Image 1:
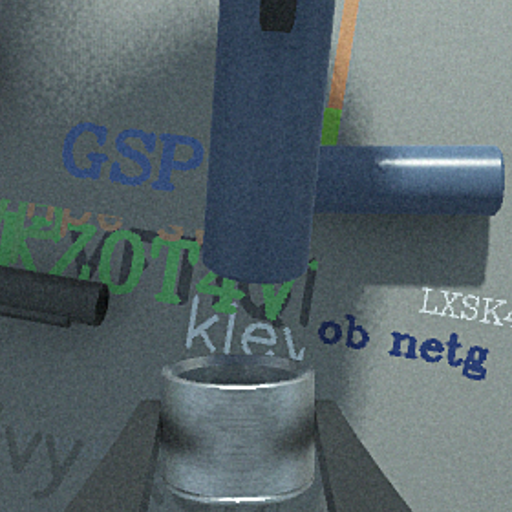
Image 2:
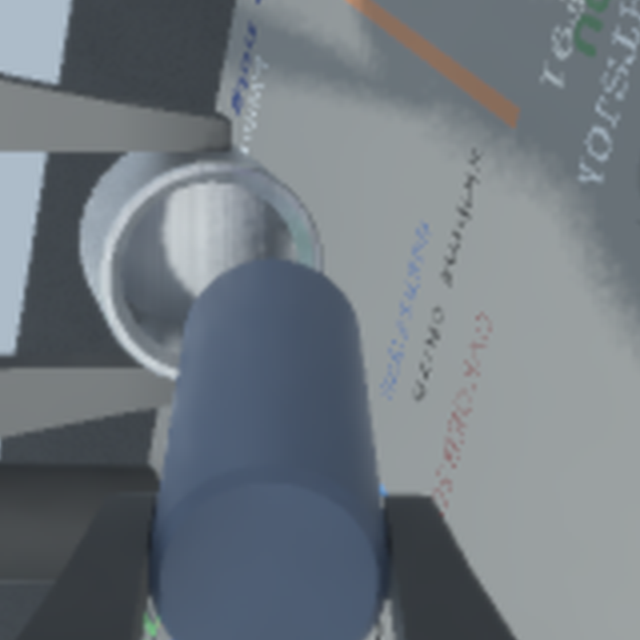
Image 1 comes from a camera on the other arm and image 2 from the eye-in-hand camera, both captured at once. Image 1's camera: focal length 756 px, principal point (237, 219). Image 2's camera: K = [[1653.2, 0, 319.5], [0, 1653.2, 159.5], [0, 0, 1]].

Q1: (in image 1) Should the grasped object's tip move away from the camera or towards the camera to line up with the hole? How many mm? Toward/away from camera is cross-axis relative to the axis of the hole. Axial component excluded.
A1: 3.9 mm towards

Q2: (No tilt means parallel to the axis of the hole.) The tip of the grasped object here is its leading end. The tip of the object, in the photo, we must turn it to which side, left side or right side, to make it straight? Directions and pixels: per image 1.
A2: right

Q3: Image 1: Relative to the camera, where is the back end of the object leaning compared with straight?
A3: Toward the camera

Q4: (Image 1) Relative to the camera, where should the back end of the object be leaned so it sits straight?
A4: Away from the camera

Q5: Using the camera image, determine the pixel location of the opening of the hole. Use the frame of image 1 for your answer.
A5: (237, 368)

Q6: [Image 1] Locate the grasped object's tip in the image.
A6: (254, 268)

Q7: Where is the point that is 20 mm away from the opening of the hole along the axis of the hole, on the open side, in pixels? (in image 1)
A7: (237, 278)

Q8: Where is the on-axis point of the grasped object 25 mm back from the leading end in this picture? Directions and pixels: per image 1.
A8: (263, 159)

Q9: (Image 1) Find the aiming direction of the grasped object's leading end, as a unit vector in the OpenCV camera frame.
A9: [-0.08, 0.97, 0.25]

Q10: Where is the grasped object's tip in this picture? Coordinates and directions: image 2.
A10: (272, 339)

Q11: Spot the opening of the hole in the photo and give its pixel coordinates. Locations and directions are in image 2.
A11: (213, 274)

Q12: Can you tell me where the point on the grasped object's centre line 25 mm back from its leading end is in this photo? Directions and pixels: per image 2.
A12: (271, 413)

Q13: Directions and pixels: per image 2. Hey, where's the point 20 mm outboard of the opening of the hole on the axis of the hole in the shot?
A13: (241, 310)

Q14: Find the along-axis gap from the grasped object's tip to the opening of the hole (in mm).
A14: 22.0

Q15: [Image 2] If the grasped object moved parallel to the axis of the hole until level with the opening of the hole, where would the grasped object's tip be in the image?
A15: (239, 297)

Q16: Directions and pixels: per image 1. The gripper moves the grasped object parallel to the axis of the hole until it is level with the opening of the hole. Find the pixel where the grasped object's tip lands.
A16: (254, 364)

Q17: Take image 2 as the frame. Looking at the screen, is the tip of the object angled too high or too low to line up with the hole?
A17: Too high
